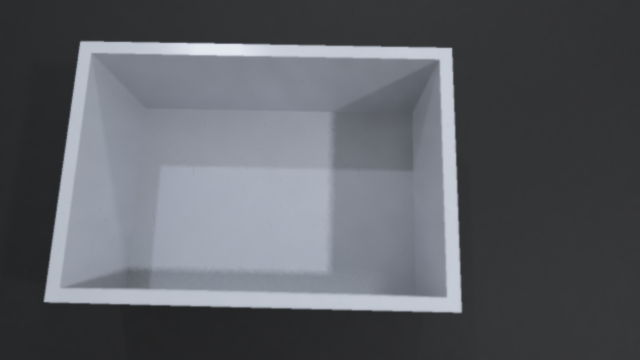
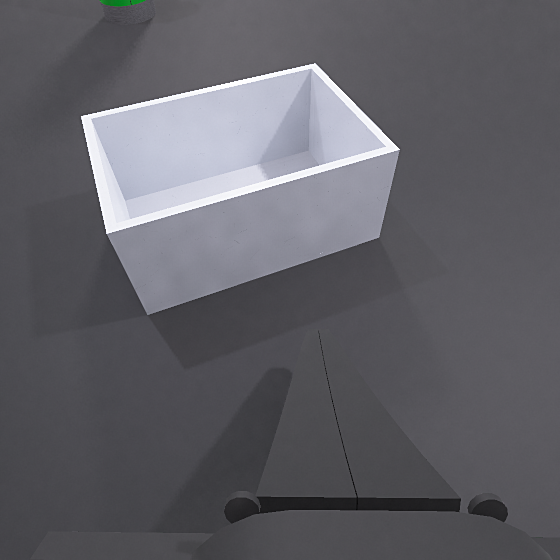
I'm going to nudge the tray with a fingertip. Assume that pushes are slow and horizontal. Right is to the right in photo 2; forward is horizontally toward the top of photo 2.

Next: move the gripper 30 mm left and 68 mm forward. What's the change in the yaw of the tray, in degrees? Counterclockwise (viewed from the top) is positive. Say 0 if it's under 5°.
0

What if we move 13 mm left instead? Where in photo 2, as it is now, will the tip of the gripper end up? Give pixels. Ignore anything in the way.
[284, 333]

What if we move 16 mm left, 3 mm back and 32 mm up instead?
[271, 291]

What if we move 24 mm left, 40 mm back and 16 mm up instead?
[246, 426]

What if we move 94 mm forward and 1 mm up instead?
[308, 172]
